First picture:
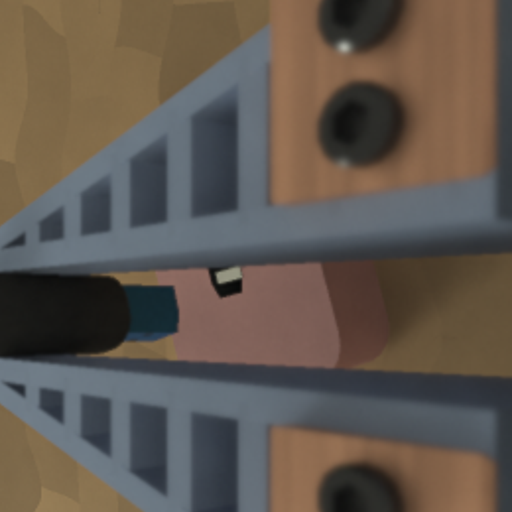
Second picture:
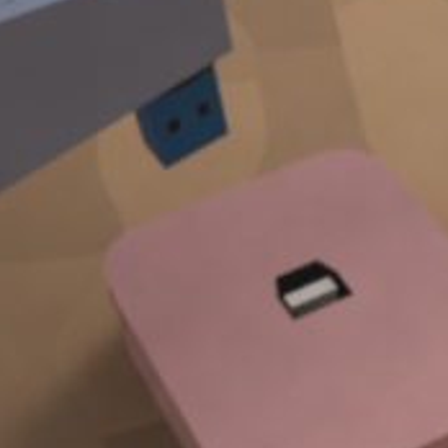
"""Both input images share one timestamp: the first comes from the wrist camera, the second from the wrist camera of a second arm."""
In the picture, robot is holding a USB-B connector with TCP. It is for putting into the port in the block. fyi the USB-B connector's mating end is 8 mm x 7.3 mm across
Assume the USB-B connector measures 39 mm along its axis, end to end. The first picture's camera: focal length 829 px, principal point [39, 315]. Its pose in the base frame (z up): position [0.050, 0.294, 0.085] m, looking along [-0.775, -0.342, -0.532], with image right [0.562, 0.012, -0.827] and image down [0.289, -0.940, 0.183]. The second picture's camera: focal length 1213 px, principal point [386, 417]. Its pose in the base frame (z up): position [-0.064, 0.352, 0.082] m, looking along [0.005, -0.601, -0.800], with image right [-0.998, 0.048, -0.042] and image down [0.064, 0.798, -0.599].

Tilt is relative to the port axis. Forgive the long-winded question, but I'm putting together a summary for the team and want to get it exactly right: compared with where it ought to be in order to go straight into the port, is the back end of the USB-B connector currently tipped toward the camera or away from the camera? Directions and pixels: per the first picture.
Toward

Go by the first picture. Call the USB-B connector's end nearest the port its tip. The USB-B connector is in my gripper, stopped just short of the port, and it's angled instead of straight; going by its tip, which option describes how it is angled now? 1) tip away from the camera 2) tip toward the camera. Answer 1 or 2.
1

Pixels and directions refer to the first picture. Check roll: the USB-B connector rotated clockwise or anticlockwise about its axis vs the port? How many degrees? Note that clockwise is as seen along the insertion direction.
6° anticlockwise

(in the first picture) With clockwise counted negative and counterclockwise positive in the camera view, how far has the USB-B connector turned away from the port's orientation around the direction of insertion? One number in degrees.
+6°

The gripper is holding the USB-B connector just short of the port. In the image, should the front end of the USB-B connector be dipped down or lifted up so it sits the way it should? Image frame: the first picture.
up

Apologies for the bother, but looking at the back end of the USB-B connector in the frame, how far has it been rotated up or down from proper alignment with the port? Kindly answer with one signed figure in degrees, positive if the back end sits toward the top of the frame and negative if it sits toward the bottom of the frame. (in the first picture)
+10°

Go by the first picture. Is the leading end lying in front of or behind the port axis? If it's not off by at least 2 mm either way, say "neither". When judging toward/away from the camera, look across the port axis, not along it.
In front

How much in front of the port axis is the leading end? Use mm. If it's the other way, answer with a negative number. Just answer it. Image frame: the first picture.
+10.8

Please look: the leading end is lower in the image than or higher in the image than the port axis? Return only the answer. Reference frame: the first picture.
Lower

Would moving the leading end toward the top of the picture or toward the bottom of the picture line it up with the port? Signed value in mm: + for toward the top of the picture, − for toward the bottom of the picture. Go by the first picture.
+4.2
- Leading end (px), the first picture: [162, 315]
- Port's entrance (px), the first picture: [225, 275]
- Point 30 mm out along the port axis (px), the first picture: [101, 303]
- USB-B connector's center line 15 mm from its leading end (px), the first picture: [90, 315]
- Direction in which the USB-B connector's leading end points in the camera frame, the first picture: [0.81, 0.00, 0.58]
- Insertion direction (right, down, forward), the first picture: [0.83, -0.18, 0.53]
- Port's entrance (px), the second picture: [309, 287]
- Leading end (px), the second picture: [179, 131]
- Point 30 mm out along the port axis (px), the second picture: [283, 93]
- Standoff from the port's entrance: 26.6 mm
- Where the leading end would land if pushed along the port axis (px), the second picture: [217, 298]
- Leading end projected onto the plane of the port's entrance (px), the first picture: [273, 287]
